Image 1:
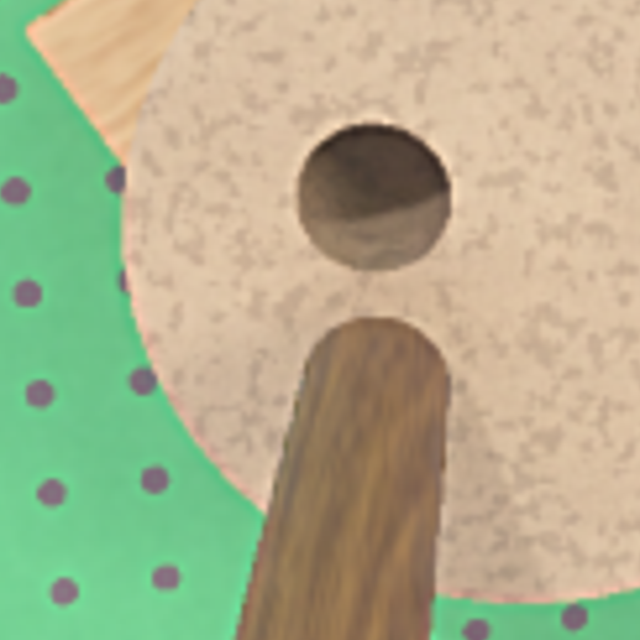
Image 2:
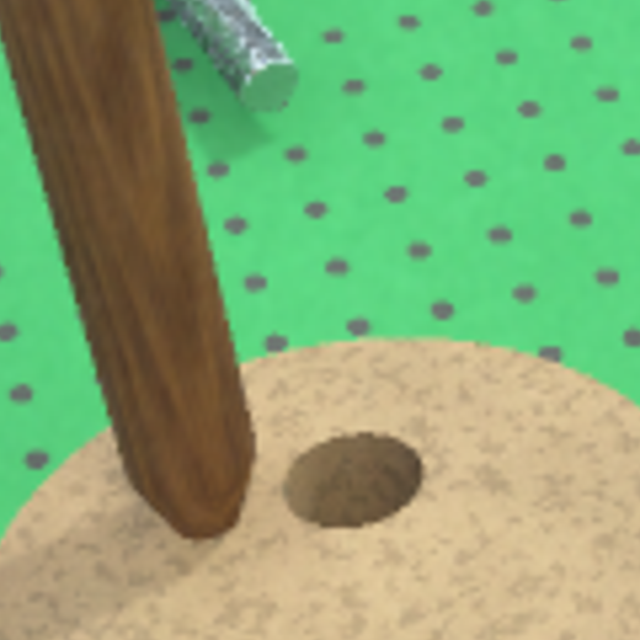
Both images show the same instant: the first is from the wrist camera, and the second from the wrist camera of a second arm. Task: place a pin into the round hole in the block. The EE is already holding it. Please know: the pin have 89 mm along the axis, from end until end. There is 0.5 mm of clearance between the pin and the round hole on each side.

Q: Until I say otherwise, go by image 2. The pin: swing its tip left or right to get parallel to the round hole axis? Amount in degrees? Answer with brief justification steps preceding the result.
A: Tip at (205, 515)
50 mm back along its center line: (101, 112)
If it were straight, that would be at (101, 112)
The difference has a component of 0.0 px left
At about 11.01 px/mm, that's 0.0 / 11.01 = 0.0 mm
Its tail end leans asin(0.0 / 50) = 0° that way
=> 0 degrees
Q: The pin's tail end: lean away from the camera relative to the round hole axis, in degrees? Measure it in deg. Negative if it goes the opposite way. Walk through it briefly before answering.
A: If it were straight, the pin would be seen about 49° from end-on
It's seen about 49° from end-on
Its tail end leans 49 - 49 = 0°
=> 0
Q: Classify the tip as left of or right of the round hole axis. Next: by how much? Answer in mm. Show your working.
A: Tip at (205, 515), round hole at (352, 479)
Gap along the axis ≈ 0.1 mm
Pushed straight in, it lands at (206, 516)
Its miss has a component of 151.3 px left
Scale that way ≈ 9.56 px/mm
Offset = 151.3 / 9.56 = 15.8 mm
=> Left, 15.8 mm
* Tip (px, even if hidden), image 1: (381, 355)
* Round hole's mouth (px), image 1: (373, 198)
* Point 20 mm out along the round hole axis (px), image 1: (359, 262)
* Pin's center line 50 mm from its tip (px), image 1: (343, 582)
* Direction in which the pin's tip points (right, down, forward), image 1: [0.04, -0.24, 0.97]
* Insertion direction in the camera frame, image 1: [0.04, -0.24, 0.97]
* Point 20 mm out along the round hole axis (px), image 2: (322, 330)
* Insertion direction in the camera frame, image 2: [0.20, 0.71, 0.67]
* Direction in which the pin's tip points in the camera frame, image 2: [0.20, 0.71, 0.67]
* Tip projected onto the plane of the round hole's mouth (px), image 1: (381, 355)
